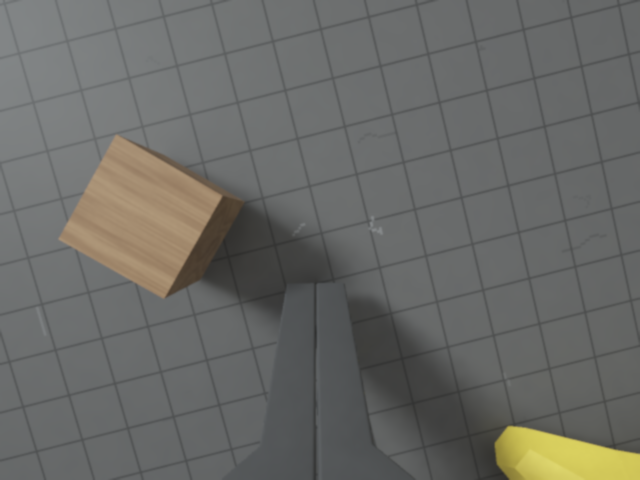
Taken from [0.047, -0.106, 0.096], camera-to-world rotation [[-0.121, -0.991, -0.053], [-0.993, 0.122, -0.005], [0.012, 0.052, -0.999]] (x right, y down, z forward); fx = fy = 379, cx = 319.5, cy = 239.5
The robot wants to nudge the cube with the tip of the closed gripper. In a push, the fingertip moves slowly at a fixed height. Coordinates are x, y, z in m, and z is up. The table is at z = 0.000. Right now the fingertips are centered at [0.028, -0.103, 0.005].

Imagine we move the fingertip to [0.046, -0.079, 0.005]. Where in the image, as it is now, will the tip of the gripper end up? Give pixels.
[207, 235]

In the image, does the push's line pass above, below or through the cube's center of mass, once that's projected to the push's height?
Through it

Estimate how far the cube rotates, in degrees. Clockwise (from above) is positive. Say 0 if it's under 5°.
0
